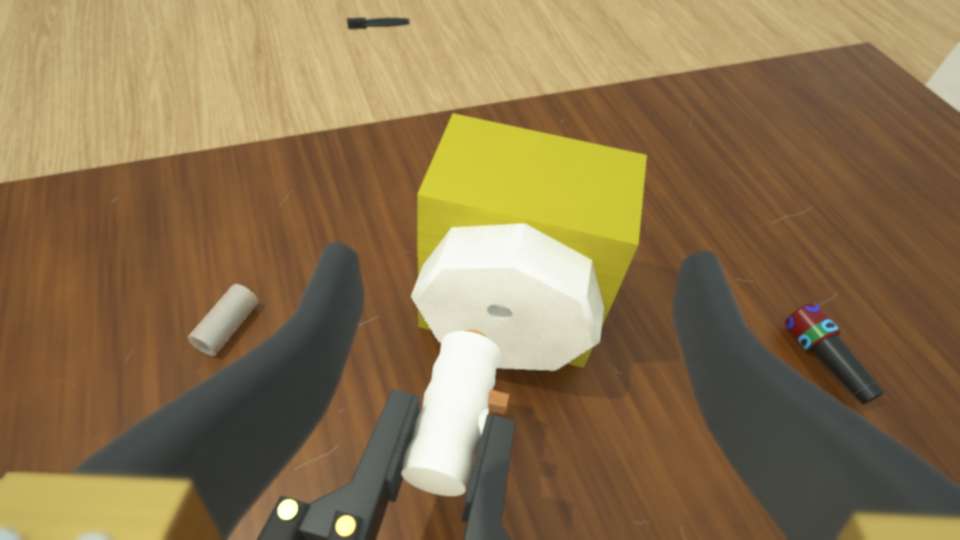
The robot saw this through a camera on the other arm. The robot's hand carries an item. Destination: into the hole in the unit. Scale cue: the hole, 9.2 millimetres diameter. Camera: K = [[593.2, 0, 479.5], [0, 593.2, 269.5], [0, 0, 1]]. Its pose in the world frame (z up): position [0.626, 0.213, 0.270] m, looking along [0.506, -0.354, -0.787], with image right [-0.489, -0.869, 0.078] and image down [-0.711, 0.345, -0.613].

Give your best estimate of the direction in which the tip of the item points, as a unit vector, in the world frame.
[0.73, -0.68, -0.03]
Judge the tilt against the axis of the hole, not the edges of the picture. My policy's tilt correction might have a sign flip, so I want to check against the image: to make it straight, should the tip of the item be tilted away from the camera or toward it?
The tip should be tilted toward the camera.
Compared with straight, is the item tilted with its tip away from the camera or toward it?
It's tilted with its tip away from the camera.
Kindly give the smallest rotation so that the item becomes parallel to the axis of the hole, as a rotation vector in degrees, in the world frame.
[-1, -1, 0]
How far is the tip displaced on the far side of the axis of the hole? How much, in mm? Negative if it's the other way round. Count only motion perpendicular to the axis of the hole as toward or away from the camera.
-3.8
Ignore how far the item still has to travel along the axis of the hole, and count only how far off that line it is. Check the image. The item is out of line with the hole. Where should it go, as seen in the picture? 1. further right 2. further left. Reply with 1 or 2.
1
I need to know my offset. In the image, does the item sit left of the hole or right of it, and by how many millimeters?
Left of it, 5.9 mm
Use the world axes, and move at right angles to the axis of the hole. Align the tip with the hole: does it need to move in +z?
No
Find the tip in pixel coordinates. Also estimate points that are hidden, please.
(475, 337)
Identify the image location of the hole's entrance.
(499, 312)
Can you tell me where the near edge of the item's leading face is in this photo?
(476, 330)
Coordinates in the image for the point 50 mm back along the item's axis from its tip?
(433, 481)
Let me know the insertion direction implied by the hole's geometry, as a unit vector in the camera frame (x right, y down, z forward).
[0.23, -0.76, 0.61]
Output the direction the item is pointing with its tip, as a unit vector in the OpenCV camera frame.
[0.23, -0.74, 0.63]
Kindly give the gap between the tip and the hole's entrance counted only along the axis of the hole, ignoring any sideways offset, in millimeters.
14.8 mm
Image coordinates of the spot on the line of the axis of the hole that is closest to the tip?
(490, 347)
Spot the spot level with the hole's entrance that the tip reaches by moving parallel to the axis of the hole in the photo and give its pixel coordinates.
(485, 302)
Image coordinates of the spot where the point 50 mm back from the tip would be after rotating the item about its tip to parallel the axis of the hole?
(433, 483)
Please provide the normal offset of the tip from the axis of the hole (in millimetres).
7.0 mm
